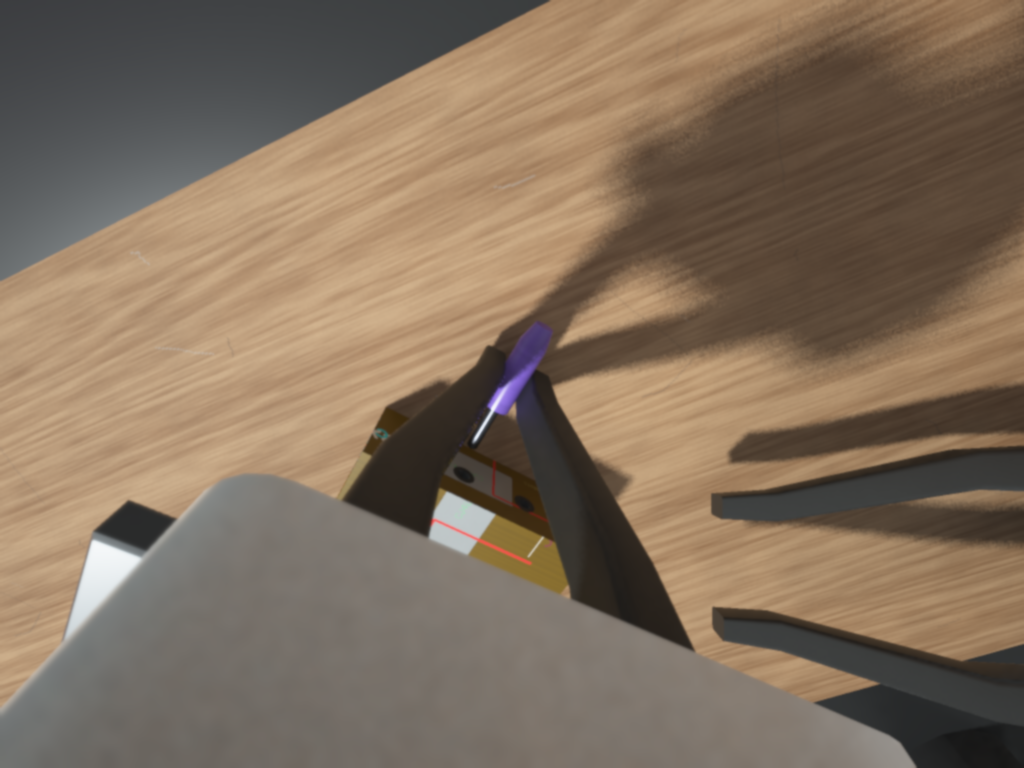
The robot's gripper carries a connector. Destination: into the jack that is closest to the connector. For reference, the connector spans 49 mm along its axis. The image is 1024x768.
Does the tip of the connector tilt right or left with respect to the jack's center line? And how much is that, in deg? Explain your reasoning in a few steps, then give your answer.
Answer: Tip at (471, 446)
30 mm back along its center line: (513, 376)
If it were straight, that would be at (515, 376)
The difference has a component of 1.3 px left
At about 3.08 px/mm, that's 1.3 / 3.08 = 0.4 mm
Its tail end leans asin(0.4 / 30) = 1° that way, so its tip points right
Final answer: right, 1°

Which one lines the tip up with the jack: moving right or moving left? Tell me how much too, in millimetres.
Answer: right, 3.0 mm

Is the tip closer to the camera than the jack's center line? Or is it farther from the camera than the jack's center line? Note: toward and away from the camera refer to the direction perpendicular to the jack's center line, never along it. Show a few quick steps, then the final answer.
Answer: Tip at (471, 446), jack at (463, 474)
Gap along the axis ≈ 7.2 mm
Pushed straight in, it lands at (461, 462)
Its miss has a component of 9.2 px farther from the camera
Scale that way ≈ 1.48 px/mm
Offset = 9.2 / 1.48 = 6.2 mm
Final answer: farther

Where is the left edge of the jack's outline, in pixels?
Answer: (458, 471)

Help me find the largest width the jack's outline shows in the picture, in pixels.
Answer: 14 px

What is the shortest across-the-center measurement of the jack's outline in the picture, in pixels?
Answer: 7 px

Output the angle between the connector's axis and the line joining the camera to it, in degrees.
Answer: 61°

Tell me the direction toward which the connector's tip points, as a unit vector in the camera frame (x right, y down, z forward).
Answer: [-0.49, 0.80, 0.35]
